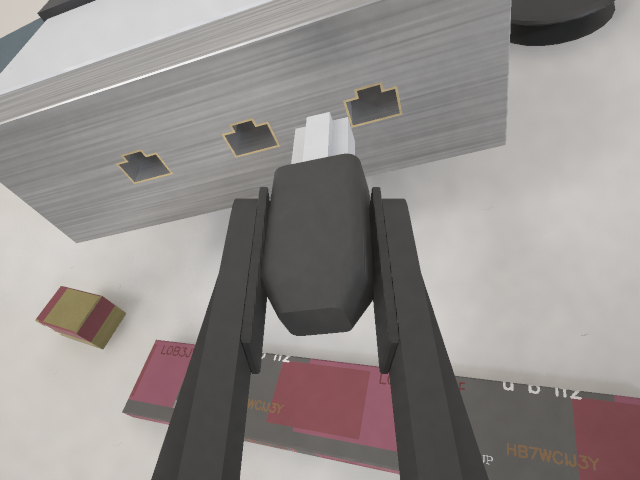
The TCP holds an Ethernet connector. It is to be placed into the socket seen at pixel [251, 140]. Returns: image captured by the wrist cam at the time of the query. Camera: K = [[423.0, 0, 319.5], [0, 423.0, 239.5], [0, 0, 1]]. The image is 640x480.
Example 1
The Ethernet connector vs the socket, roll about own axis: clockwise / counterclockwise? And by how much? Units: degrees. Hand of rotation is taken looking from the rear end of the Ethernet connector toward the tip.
1° clockwise

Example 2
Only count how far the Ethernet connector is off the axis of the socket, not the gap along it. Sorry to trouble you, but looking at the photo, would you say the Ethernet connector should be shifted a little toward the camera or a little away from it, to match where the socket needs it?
away

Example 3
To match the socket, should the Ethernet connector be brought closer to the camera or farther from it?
Farther

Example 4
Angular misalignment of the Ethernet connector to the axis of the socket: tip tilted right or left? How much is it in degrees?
2° right

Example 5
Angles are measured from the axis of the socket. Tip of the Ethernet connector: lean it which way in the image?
Left

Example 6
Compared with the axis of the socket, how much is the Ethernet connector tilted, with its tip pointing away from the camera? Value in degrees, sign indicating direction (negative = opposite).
-1

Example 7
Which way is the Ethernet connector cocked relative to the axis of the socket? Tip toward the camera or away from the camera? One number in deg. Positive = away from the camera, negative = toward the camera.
-1

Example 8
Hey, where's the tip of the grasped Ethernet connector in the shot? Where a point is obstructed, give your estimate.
[325, 134]

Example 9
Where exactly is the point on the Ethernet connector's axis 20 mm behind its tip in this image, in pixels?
[322, 201]

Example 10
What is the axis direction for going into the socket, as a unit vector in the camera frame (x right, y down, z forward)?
[0.00, -0.78, 0.62]

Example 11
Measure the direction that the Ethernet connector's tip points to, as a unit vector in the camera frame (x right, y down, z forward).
[0.04, -0.79, 0.61]

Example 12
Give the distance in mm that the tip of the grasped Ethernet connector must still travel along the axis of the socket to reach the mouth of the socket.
16.5 mm

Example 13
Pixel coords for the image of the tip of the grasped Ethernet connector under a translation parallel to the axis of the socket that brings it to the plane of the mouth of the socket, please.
[324, 91]

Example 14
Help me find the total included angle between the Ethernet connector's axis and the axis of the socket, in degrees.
3
